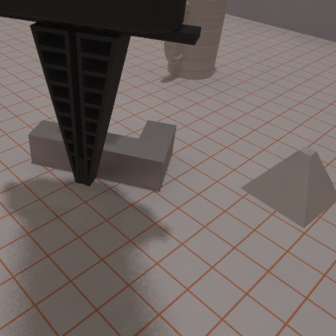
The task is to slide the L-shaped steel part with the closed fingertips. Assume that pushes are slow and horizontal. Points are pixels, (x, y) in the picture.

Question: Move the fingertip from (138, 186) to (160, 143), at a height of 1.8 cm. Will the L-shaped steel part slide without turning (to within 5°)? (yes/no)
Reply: no

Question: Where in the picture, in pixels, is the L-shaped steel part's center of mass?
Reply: (111, 152)
